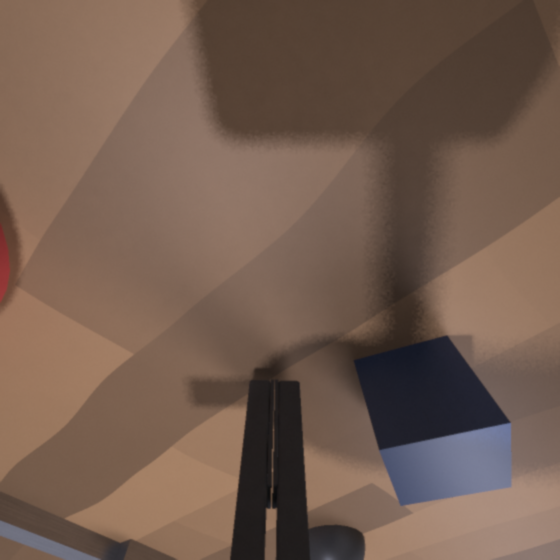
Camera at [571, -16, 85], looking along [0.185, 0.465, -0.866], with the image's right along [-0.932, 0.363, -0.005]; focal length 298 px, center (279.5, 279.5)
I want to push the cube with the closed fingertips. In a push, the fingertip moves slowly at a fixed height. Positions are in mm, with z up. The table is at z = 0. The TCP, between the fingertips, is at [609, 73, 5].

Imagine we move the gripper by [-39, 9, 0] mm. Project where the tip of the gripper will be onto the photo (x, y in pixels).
[378, 382]

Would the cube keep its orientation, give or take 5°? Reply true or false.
false

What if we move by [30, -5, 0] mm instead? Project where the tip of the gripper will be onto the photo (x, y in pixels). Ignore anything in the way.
[201, 401]
